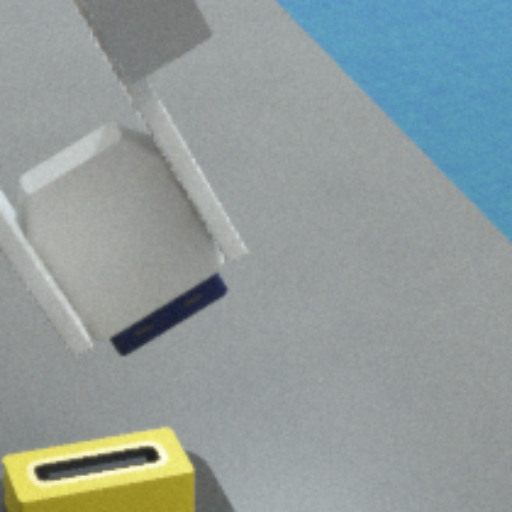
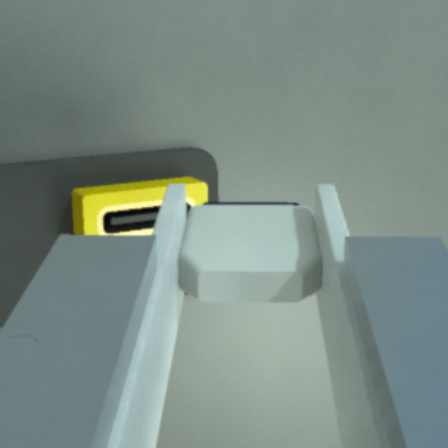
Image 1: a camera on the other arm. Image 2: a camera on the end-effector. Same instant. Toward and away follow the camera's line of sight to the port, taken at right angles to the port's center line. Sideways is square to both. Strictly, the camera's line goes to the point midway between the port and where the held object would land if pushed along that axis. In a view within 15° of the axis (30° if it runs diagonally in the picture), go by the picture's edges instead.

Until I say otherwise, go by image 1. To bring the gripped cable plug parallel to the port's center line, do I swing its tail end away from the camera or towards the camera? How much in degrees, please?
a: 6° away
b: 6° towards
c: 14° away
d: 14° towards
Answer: c
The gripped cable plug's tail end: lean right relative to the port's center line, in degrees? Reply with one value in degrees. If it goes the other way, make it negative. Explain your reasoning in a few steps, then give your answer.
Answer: Tip at (171, 318)
30 mm back along its center line: (91, 191)
If it were straight, that would be at (169, 150)
The difference has a component of 78.8 px left
At about 6.42 px/mm, that's 78.8 / 6.42 = 12.3 mm
Its tail end leans asin(12.3 / 30) = 24° that way, so its tip points right
Final answer: -24
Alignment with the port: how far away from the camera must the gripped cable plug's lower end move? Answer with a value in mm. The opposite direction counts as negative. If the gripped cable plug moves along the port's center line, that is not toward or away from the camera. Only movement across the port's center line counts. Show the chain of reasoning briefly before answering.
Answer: Image 1: tip at (171, 318), port at (97, 463)
Image 2: tip at (250, 212), port at (148, 217)
Let g be the gap along the axis, d the offset away from image 1's camera, and s the offset to the right in image 1
s ≈ 12.5 mm
In image 1 it looks 22.7 mm out along the axis: 0.82 g + 0.57 d - 0.01 s = 22.7
In image 2 it looks -11.1 mm across the axis (down is positive): -0.95 d - 0.31 s = -11.1
Solving: g = 22.5 mm, d = 7.6 mm
Final answer: -7.6
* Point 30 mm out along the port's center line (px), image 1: (93, 302)
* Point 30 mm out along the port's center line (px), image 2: (202, 248)
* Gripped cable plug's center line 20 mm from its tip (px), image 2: (250, 248)
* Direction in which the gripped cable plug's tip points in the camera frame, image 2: [-0.01, -0.29, 0.96]
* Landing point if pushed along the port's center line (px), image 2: (205, 194)
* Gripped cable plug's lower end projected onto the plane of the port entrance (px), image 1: (172, 436)
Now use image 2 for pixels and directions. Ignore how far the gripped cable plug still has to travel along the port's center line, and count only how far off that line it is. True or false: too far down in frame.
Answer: False
